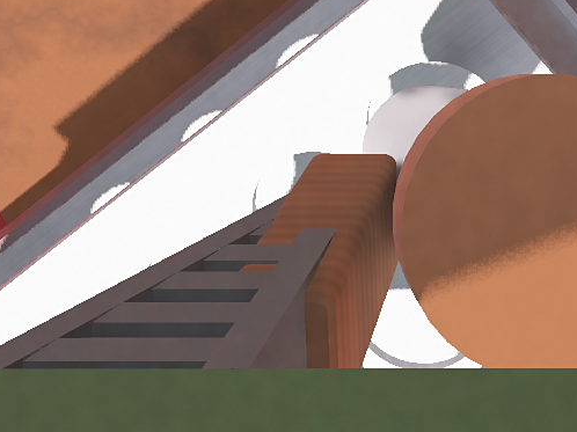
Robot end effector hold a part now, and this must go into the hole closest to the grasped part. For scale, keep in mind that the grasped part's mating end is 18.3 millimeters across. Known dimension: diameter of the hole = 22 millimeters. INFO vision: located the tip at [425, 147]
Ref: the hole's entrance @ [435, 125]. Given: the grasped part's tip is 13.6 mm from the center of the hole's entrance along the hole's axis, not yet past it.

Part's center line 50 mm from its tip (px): [476, 178]
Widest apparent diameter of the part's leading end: 114 px
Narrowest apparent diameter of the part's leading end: 110 px
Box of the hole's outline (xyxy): [366, 61, 504, 187]
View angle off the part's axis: 7°
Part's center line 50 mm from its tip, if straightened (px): [360, 361]
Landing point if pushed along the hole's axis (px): [436, 109]

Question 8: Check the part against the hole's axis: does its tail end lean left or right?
Right

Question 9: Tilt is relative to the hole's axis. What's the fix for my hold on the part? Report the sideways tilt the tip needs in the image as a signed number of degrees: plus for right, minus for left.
7°

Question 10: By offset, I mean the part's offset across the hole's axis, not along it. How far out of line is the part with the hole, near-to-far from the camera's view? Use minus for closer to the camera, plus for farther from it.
-2.8 mm

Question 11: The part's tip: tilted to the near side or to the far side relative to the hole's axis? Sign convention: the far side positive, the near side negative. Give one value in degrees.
25

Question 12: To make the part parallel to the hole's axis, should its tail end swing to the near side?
No
